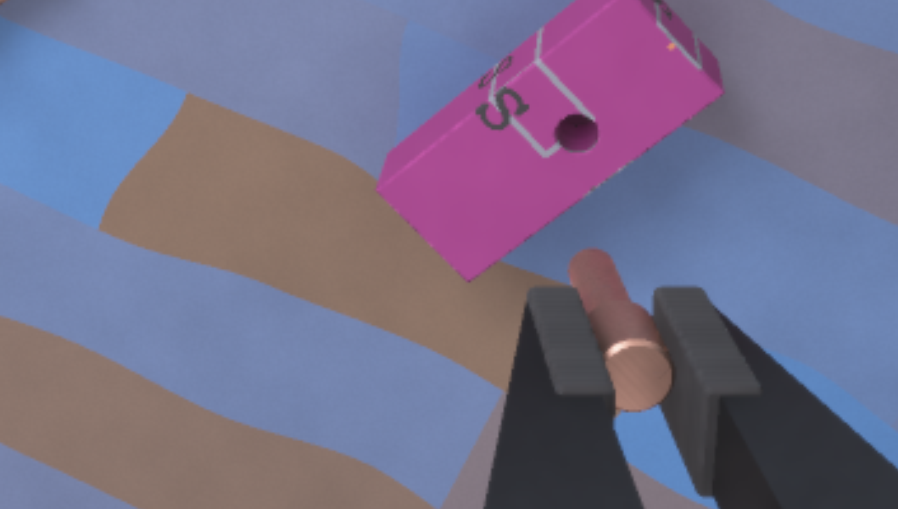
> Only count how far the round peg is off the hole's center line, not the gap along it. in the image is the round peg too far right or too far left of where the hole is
too far right
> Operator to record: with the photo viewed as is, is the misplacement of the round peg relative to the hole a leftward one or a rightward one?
Rightward
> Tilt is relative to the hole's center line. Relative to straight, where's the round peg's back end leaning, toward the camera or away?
It's leaning toward the camera.
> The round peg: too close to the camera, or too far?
Too close
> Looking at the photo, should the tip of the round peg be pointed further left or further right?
It should be pointed further right.
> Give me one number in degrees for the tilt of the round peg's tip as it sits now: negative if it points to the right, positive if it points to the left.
+9.8°
